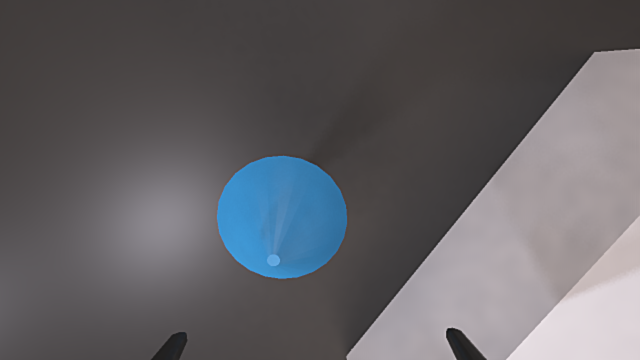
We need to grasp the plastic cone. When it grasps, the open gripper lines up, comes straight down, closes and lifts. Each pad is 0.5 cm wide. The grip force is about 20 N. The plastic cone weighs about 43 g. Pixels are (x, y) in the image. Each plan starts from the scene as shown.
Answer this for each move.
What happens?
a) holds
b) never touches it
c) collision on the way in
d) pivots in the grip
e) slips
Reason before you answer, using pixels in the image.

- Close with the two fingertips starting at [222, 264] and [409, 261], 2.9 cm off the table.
Way in: clear.
The fingers overlap it by 0.9 cm from their tips.
They meet a corner or a slope.
That's too steep for friction to hold.
Answer: e

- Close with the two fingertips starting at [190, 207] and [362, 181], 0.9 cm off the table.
Way in: clear.
The fingers overlap it by 1.8 cm from their tips.
They meet a corner or a slope.
That's too steep for friction to hold.
Answer: e
